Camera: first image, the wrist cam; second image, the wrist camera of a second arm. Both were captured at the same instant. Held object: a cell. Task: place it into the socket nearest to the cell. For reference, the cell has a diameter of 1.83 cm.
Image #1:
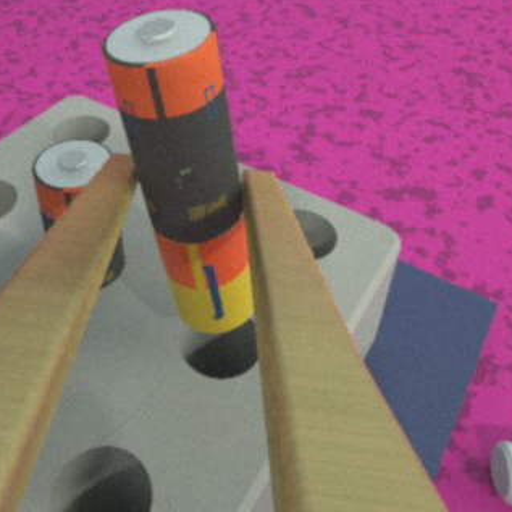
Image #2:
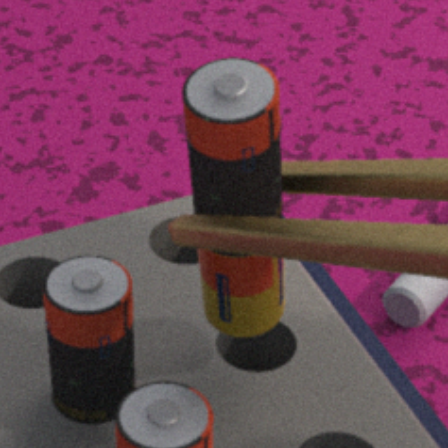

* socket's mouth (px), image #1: [220, 340]
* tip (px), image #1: [216, 297]
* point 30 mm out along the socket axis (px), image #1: [224, 248]
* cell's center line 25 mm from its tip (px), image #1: [198, 216]
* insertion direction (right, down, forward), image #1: [0.00, 0.81, 0.59]
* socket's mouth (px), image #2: [256, 343]
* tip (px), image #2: [244, 306]
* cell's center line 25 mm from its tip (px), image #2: [239, 231]
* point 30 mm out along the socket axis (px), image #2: [262, 244]
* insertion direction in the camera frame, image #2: [-0.02, 0.71, 0.71]
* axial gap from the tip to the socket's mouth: 11.0 mm
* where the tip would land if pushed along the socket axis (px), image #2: [242, 340]
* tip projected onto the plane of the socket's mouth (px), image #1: [215, 329]

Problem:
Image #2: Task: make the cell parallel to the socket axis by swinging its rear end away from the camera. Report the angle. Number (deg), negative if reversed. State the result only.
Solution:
8

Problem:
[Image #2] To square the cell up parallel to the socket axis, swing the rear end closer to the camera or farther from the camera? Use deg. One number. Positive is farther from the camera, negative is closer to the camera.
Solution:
8

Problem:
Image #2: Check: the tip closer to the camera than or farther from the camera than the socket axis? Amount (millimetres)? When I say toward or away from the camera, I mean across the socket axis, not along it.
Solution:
0.5 mm farther
